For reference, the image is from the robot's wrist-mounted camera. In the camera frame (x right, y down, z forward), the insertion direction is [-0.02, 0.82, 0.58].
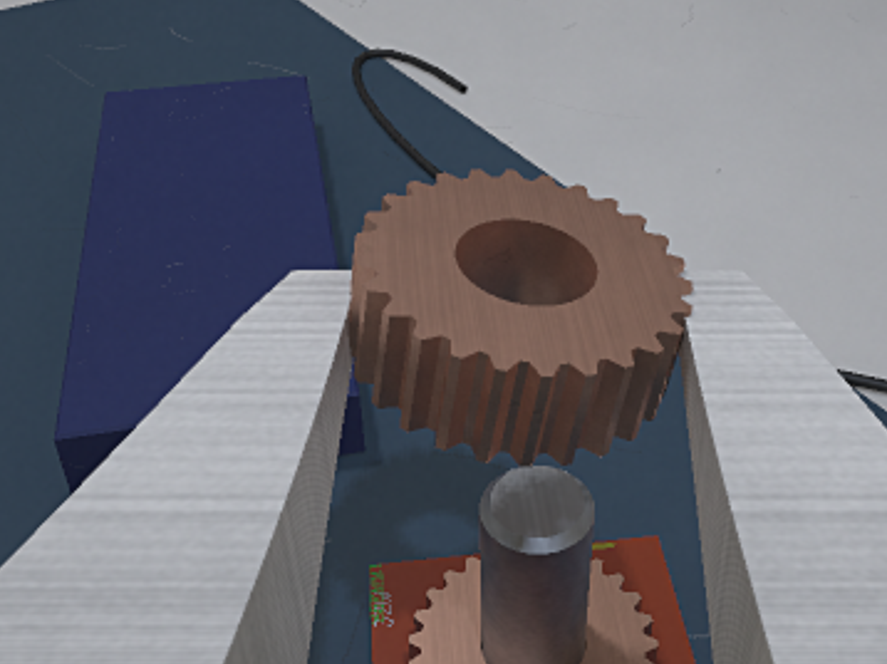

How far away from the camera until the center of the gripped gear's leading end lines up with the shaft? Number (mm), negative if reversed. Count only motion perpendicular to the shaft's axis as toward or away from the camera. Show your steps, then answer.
Lower end at [508, 347], shaft at [537, 500]
Gap along the axis ≈ 26.2 mm
Pushed straight on, it lands at [507, 523]
Its miss has a component of 23.3 px nearer to the camera
Scale that way ≈ 6.66 px/mm
Offset = 23.3 / 6.66 = 3.5 mm
Answer: 3.5
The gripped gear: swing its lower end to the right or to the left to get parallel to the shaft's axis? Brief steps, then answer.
Lower end at [508, 347]
10 mm back along its center line: [525, 268]
If it were straight, that would be at [509, 267]
The difference has a component of 15.9 px to the right
At about 10.48 px/mm, that's 15.9 / 10.48 = 1.5 mm
Its tail end leans asin(1.5 / 10) = 9° that way, so its lower end points to the left
Answer: right
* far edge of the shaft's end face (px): [537, 465]
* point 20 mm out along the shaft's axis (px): [541, 371]
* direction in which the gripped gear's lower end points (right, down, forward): [-0.17, 0.81, 0.57]
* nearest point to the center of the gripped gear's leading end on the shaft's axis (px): [542, 326]
